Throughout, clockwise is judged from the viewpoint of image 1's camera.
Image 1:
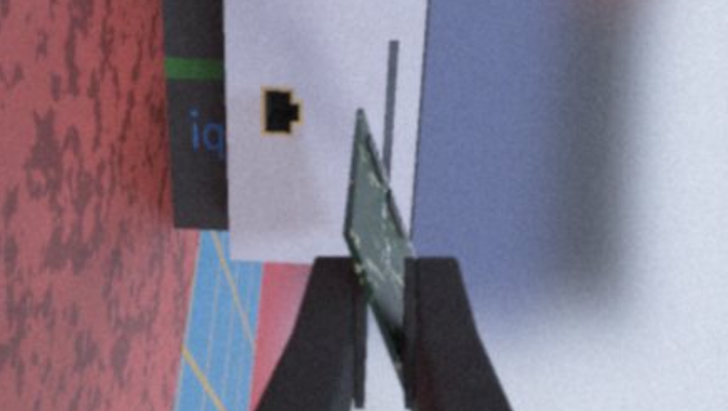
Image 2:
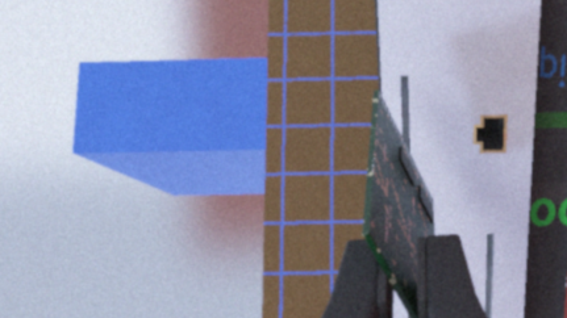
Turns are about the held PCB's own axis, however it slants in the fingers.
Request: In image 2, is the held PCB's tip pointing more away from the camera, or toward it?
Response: Away

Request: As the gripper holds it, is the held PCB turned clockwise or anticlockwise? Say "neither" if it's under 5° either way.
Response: Anticlockwise

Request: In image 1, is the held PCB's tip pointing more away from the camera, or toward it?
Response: Away
